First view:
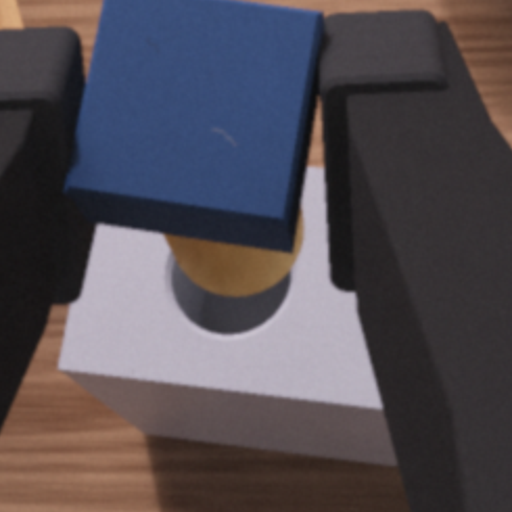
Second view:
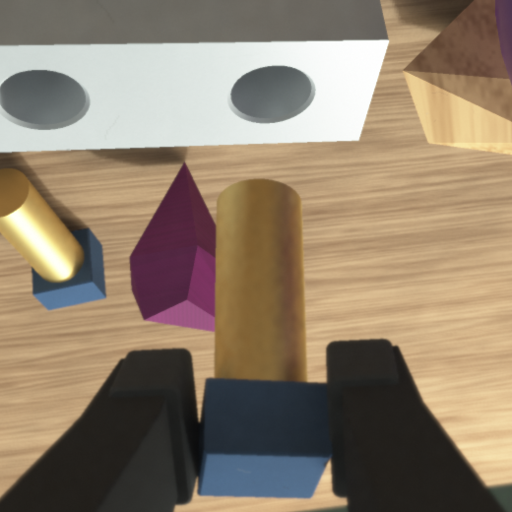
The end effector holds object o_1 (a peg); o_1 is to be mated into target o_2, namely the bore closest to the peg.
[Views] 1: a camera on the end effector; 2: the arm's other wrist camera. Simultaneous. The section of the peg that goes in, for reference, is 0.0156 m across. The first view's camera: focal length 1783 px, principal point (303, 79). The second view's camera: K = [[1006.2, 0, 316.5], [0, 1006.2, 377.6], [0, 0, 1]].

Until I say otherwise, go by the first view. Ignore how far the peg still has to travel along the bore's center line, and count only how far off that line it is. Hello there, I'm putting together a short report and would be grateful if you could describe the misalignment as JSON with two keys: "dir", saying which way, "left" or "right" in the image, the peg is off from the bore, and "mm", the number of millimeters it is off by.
{"dir": "right", "mm": 6}
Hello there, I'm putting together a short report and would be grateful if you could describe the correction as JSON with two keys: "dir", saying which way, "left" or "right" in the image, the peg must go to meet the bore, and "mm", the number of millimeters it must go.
{"dir": "left", "mm": 6}
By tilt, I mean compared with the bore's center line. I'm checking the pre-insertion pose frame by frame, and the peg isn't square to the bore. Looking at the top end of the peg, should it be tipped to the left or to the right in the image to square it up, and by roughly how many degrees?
To the left, about 6.6°
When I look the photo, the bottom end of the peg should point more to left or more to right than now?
right
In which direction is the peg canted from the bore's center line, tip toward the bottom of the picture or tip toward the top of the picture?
up
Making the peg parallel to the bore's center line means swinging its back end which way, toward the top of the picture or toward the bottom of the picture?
up
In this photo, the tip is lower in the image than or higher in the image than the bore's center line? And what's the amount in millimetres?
lower, 2 mm
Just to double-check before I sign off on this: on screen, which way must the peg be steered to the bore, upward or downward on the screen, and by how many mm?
Upward, 2 mm
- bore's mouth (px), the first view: (230, 273)
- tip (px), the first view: (236, 229)
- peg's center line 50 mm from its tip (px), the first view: (197, 108)
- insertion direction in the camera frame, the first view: [0.15, 0.36, 0.92]
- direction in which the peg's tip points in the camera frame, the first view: [0.03, 0.29, 0.96]
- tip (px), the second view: (259, 205)
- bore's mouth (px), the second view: (271, 95)
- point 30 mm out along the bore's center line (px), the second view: (293, 228)
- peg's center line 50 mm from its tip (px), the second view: (261, 460)
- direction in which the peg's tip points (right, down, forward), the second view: [-0.03, -0.89, 0.45]
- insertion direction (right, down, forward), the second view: [-0.15, -0.92, 0.38]
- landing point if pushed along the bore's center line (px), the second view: (242, 93)
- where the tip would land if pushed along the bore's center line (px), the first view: (272, 284)
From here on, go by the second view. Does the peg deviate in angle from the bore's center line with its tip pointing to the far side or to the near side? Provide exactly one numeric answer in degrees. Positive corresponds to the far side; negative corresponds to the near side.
4.5
